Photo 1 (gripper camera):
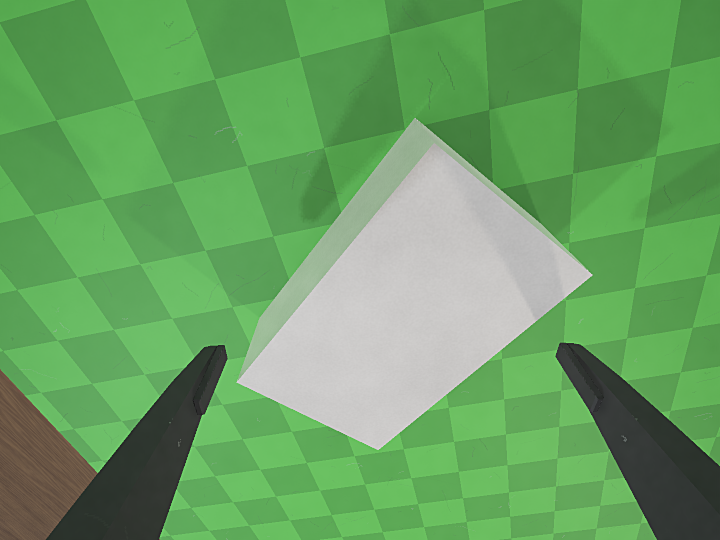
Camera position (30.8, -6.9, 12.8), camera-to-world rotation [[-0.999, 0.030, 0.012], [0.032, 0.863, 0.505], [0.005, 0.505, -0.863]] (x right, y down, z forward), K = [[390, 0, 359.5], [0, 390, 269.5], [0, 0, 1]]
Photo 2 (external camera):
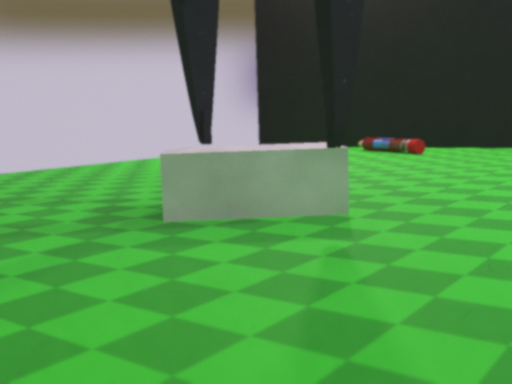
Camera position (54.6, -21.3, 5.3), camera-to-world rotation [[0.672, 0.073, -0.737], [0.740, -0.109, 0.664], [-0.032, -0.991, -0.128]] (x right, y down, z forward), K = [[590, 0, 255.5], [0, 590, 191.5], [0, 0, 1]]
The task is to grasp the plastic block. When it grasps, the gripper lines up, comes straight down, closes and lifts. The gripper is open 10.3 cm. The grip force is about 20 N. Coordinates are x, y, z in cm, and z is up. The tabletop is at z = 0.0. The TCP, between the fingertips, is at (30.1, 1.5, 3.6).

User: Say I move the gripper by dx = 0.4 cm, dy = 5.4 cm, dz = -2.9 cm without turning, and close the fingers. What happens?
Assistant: It slips out as the fingers close.

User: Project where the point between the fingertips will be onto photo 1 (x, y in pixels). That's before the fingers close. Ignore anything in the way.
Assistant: (377, 397)

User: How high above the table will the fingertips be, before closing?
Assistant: 0.6 cm

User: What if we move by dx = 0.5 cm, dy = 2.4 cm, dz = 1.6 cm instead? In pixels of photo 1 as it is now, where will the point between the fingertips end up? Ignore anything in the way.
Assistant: (378, 443)

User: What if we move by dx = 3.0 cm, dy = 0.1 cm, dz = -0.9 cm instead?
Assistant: (300, 335)

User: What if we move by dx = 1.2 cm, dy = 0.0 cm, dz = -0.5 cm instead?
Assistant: (352, 341)

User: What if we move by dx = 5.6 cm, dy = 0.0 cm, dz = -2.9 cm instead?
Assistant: (237, 301)

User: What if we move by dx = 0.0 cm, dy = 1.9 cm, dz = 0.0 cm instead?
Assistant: (391, 392)
